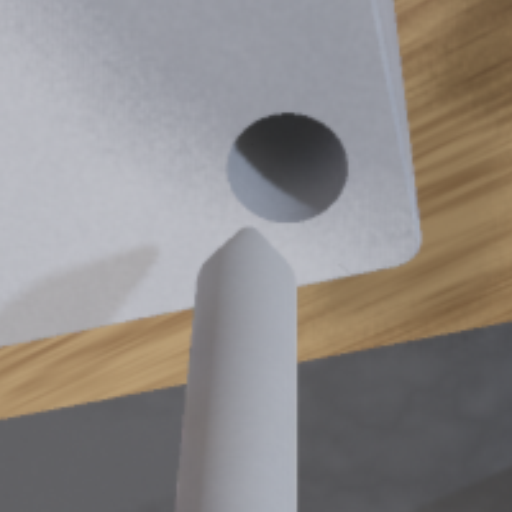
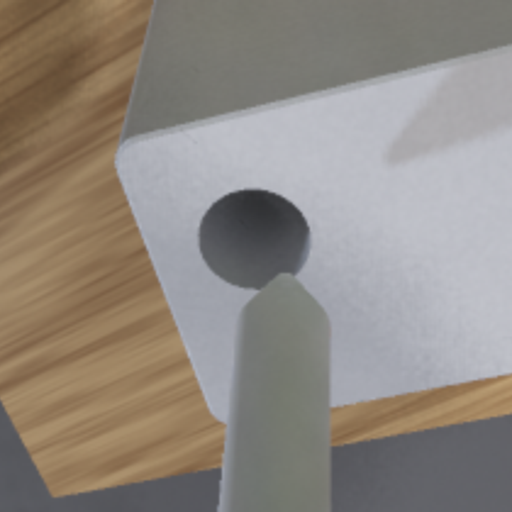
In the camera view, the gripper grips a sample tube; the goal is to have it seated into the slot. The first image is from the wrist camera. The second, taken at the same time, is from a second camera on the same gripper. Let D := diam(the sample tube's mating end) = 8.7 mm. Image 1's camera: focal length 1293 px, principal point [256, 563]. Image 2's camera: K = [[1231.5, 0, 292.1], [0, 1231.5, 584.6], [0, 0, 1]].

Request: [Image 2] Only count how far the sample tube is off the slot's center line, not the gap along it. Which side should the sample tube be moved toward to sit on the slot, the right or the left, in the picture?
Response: left
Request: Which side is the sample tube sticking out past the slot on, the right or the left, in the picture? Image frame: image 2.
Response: right
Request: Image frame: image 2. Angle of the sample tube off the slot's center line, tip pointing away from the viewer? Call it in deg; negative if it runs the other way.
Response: 0
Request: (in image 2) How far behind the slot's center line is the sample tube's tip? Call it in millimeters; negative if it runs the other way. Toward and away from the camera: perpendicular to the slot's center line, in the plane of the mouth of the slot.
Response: -1.5
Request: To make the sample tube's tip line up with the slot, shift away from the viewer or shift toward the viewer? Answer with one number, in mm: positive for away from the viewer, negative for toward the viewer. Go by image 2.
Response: 1.5
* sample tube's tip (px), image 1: [248, 236]
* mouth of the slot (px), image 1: [287, 169]
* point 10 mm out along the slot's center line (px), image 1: [286, 227]
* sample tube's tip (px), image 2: [285, 282]
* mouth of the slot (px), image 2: [254, 240]
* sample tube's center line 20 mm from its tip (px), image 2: [279, 414]
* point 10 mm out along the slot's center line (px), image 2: [250, 296]
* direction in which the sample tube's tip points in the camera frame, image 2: [0.02, -0.73, 0.69]
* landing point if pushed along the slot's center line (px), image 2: [288, 229]
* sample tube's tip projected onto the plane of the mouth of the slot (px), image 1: [251, 181]
